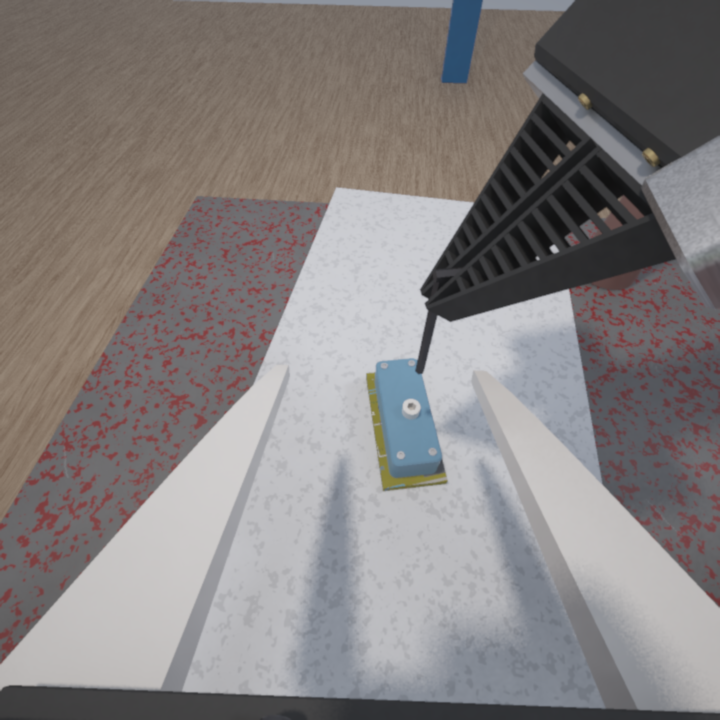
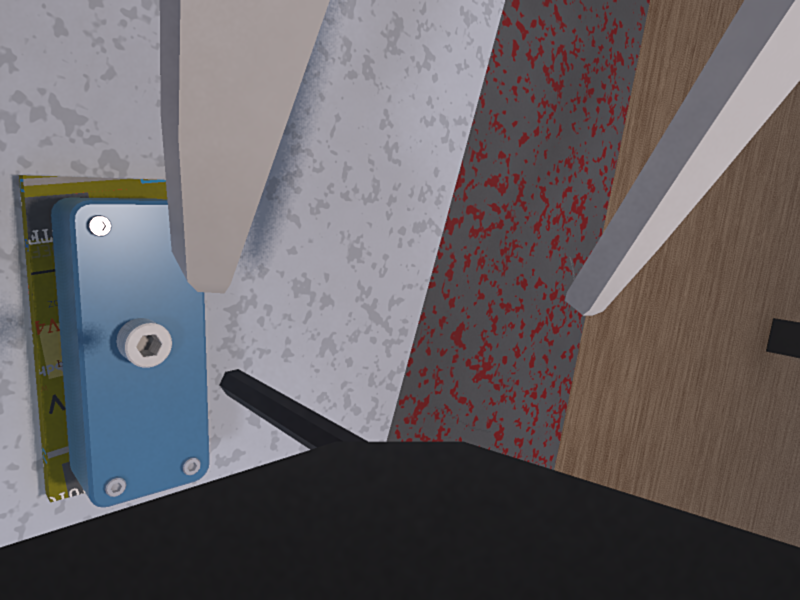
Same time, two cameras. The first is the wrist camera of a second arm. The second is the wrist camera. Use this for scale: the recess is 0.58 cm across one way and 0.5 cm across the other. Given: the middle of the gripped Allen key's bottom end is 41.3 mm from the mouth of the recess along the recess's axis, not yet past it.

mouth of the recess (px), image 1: [411, 406]
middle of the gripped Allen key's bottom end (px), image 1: [419, 370]
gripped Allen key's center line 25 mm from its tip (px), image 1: [426, 339]
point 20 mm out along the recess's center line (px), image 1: [415, 388]
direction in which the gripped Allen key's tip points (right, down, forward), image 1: [0.00, 0.58, 0.81]
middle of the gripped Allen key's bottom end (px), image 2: [231, 381]
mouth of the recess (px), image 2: [149, 345]
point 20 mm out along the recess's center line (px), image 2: [181, 366]
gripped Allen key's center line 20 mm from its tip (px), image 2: [288, 415]
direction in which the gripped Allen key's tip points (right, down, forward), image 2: [-0.64, -0.16, 0.75]
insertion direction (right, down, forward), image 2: [-0.64, -0.16, 0.75]
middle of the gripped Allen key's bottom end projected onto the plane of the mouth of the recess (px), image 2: [154, 334]
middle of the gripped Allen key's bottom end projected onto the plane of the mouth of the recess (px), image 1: [410, 410]
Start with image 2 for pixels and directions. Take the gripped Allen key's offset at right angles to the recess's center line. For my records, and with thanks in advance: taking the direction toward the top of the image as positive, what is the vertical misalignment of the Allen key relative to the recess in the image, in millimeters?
+2.5 mm
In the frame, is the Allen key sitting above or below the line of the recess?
Above
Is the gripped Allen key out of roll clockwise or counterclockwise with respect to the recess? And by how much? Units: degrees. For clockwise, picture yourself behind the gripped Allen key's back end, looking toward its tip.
2° counterclockwise
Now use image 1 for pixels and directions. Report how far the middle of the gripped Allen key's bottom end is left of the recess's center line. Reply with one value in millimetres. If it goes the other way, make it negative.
0.1
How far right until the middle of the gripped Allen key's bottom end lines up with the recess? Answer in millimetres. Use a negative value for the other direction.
0.1
